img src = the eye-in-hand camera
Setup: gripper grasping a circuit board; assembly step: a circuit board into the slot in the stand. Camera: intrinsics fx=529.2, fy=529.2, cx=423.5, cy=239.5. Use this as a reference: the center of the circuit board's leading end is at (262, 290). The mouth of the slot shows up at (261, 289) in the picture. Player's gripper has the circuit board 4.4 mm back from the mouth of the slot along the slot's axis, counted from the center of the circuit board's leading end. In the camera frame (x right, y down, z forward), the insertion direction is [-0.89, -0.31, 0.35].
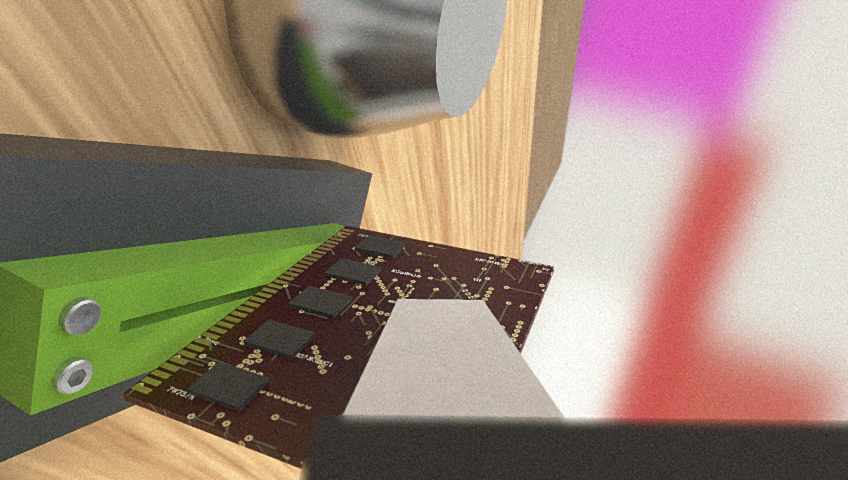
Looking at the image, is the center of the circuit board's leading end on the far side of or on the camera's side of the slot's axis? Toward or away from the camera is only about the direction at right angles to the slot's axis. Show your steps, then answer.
Leading end at (262, 290), slot at (261, 289)
Gap along the axis ≈ 4.4 mm
Pushed straight in, it lands at (247, 284)
Its miss has a component of 14.9 px towards the camera
Scale that way ≈ 2.55 px/mm
Offset = 14.9 / 2.55 = 5.8 mm
Answer: camera's side

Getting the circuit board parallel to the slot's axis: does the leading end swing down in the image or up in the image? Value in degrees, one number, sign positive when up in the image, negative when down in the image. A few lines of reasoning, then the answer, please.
Leading end at (262, 290)
20 mm back along its center line: (340, 311)
If it were straight, that would be at (337, 323)
The difference has a component of 12.6 px up in the image
At about 4.86 px/mm, that's 12.6 / 4.86 = 2.6 mm
Its rear end leans asin(2.6 / 20) = 7° that way, so its leading end points down in the image
Answer: 7

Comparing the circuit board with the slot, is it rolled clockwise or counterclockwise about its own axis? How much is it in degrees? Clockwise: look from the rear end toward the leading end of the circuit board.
counterclockwise, 18°

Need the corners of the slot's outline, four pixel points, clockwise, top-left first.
(125, 320), (342, 264), (341, 271), (124, 331)

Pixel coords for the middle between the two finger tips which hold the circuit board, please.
(439, 322)

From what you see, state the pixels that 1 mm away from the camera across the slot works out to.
2.4

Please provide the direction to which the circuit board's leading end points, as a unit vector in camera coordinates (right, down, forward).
[-0.92, -0.18, 0.34]

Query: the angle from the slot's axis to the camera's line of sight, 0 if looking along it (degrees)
56°
